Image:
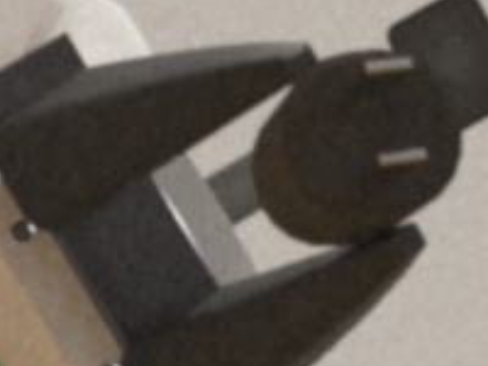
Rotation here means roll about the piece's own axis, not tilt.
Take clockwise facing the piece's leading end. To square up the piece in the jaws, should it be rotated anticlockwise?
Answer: yes
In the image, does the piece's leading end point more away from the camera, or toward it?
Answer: toward
